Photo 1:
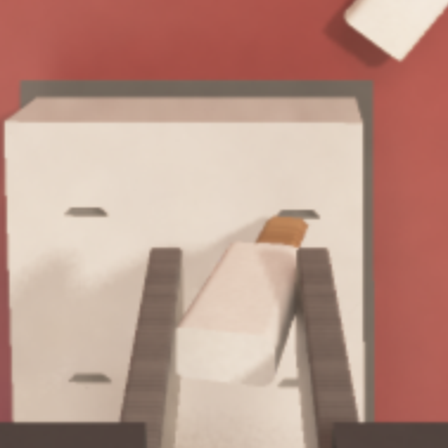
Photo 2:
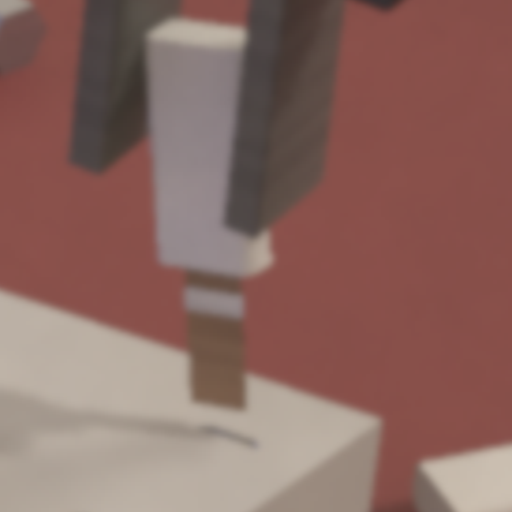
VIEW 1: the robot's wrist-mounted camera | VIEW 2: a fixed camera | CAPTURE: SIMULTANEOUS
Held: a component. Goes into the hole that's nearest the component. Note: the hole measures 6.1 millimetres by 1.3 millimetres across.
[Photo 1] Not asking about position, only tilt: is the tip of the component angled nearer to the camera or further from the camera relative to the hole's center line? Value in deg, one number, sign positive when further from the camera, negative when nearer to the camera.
-2

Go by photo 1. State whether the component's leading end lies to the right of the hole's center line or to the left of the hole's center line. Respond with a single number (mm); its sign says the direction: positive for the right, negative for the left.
-1

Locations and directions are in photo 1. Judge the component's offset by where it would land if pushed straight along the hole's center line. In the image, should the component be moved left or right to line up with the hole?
Right

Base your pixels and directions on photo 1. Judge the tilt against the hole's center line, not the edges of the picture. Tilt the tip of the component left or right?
Left

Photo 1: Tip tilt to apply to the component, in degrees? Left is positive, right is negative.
+9°
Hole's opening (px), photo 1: (297, 214)
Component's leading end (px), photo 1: (287, 220)
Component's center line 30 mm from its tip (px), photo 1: (233, 333)
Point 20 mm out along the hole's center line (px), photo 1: (297, 274)
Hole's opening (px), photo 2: (230, 435)
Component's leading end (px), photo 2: (221, 405)
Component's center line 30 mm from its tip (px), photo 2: (206, 84)
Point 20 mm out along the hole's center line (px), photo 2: (258, 228)
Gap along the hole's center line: 2 mm
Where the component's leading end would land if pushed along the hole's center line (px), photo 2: (217, 431)
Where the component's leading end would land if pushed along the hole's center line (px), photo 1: (287, 213)

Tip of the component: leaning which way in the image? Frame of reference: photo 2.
Right
